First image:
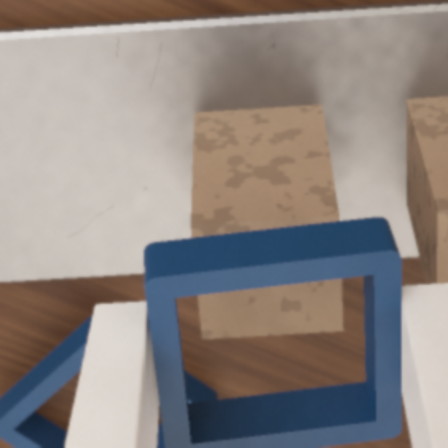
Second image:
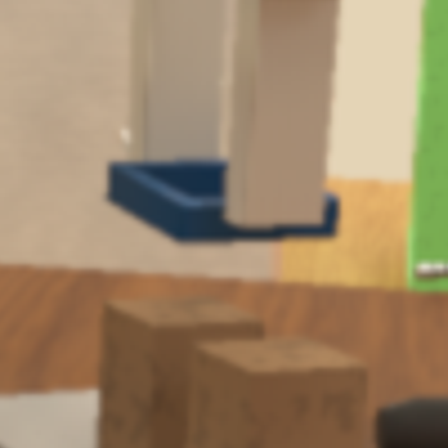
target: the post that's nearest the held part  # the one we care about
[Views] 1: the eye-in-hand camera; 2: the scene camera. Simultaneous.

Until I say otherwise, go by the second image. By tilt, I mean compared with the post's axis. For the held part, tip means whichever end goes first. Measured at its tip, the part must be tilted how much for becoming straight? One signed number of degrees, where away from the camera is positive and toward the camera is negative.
-4°
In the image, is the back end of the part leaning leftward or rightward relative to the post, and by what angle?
Rightward, 2°
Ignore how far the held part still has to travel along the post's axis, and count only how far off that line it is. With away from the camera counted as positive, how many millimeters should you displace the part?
-3 mm
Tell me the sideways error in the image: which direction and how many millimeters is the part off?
Right, 6 mm
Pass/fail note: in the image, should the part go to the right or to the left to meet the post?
To the left
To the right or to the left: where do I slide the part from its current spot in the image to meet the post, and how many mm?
To the left, 6 mm
